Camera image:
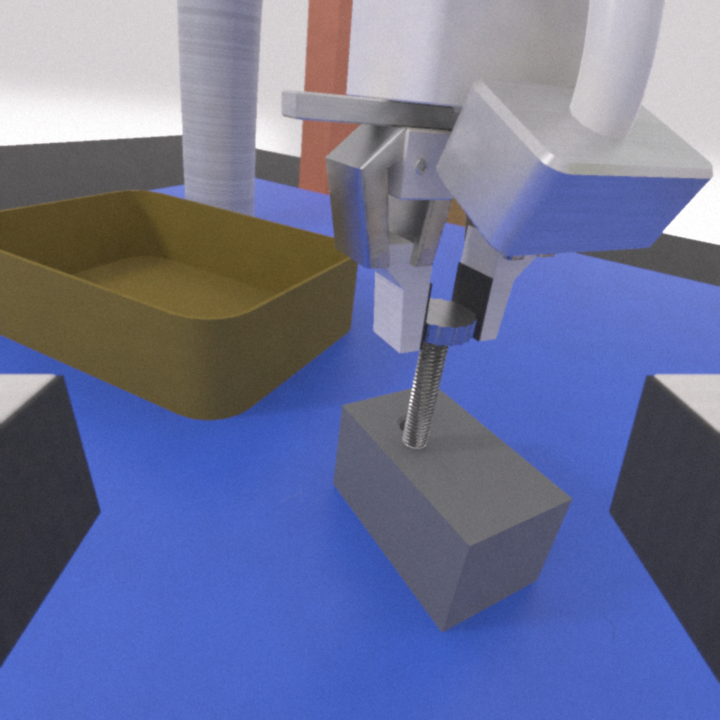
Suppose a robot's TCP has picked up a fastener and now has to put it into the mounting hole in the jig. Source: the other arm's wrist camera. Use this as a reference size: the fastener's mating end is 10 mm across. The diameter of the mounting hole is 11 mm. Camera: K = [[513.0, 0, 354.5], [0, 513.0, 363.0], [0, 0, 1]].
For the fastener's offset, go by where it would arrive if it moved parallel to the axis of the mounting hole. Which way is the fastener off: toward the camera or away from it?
Toward the camera, 14.5 mm.
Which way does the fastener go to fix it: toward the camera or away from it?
Away from the camera, 14.5 mm.
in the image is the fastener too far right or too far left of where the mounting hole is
too far right
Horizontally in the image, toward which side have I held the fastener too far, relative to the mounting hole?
The right.
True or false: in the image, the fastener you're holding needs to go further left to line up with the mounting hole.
True
